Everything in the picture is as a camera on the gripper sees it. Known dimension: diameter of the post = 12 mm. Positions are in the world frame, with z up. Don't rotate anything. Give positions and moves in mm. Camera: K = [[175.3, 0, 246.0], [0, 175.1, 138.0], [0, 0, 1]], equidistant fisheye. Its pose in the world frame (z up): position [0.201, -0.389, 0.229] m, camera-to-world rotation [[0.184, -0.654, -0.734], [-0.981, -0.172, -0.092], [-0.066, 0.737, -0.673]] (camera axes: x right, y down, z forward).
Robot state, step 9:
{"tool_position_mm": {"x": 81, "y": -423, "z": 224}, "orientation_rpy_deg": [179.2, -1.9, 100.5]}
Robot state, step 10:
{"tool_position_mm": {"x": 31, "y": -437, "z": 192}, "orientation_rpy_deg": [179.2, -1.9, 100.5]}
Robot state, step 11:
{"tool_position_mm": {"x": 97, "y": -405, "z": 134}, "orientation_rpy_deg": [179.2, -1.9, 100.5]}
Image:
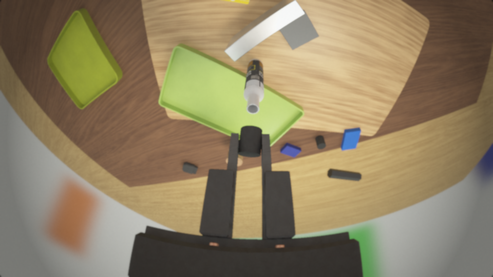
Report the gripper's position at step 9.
{"x": 81, "y": -423, "z": 224}
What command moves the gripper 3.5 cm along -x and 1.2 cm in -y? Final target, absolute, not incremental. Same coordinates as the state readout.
{"x": 62, "y": -417, "z": 134}
